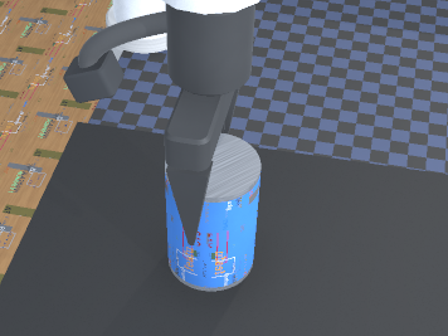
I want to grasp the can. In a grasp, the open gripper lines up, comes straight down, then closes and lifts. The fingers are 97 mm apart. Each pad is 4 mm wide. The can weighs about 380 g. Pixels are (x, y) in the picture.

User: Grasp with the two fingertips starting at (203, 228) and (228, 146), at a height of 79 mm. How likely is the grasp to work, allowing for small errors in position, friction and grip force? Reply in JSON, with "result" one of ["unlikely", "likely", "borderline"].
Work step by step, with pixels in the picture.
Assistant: Way in: clear.
The fingers overlap it by 31 mm from their tips.
Width at the pads: 73 mm
Once gripped, the pads press on it head-on.
Weight: about 380 g
Center of mass: (211, 214), 3 mm horizontally from the middle of where it's gripped
The pads can hold that.
Answer: {"result": "likely"}
